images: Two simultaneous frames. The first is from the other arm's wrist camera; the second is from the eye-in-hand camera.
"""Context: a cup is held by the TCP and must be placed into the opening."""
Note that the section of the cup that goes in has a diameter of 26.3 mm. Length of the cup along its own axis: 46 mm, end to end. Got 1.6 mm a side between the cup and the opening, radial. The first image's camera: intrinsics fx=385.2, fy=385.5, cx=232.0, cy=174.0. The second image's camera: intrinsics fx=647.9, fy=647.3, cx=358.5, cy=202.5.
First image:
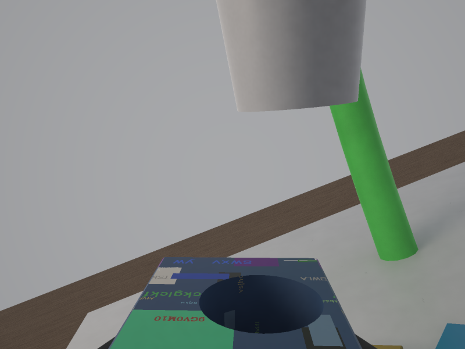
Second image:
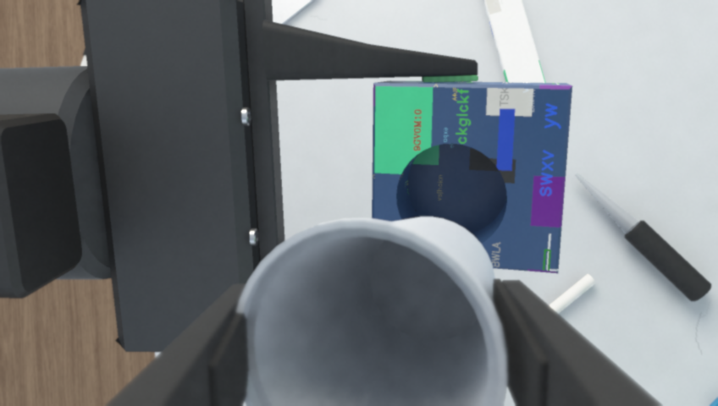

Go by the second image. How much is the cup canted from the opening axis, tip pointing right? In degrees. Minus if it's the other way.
+4

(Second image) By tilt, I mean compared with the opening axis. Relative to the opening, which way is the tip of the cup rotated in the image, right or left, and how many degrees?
Right, 4 degrees

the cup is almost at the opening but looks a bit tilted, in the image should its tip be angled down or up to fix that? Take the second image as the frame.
its tip should be angled up.

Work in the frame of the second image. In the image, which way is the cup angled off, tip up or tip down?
Tip down

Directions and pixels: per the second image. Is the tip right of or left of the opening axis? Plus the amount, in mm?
0.6 mm right

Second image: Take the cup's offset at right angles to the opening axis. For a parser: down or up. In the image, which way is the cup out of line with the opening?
down

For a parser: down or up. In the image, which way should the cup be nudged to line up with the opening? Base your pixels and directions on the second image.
up
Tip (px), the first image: [296, 105]
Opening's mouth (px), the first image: [260, 299]
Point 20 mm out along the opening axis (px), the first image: [261, 218]
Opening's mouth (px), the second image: [450, 198]
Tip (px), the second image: [429, 281]
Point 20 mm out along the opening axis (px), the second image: [441, 215]
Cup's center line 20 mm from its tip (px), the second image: [406, 308]
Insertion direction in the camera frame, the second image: [0.24, -0.21, 0.95]
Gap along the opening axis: 45.7 mm
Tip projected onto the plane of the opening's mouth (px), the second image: [451, 226]
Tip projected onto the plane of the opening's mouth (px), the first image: [292, 298]
